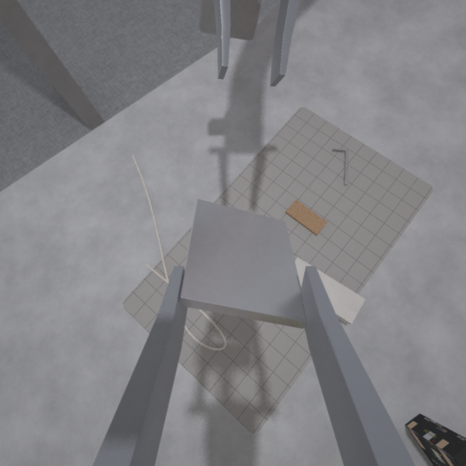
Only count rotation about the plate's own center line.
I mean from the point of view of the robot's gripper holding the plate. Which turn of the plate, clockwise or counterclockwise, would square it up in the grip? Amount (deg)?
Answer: 17.1° counterclockwise

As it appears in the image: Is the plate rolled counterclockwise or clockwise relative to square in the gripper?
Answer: clockwise

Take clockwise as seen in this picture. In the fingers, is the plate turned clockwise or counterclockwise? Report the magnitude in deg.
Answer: 17.1° clockwise
